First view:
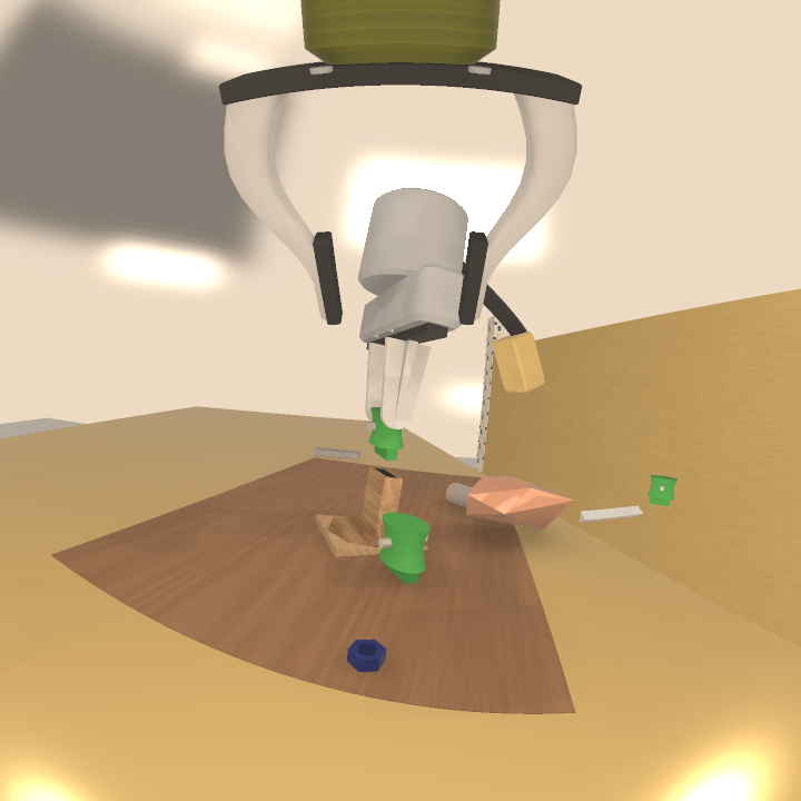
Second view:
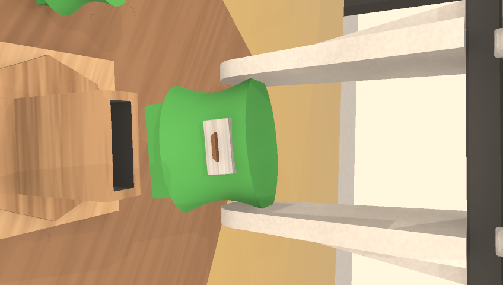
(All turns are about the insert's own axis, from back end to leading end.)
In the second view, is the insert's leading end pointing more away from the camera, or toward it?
away
